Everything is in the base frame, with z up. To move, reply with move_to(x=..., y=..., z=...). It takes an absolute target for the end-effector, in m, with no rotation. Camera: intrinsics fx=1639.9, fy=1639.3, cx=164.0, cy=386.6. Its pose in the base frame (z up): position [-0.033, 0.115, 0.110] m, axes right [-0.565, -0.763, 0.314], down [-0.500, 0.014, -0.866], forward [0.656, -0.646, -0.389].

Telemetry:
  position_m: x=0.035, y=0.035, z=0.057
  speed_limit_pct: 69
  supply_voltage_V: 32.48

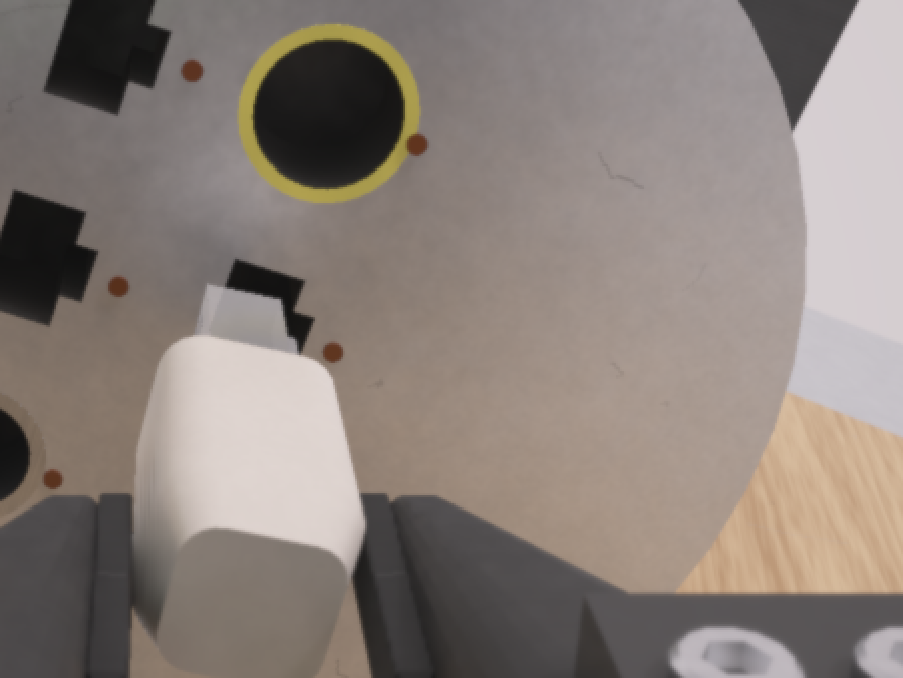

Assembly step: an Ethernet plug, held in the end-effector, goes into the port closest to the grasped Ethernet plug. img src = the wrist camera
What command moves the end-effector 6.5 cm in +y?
move_to(x=0.035, y=0.100, z=0.057)
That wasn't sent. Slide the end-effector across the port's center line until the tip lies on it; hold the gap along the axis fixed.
move_to(x=0.033, y=0.033, z=0.056)
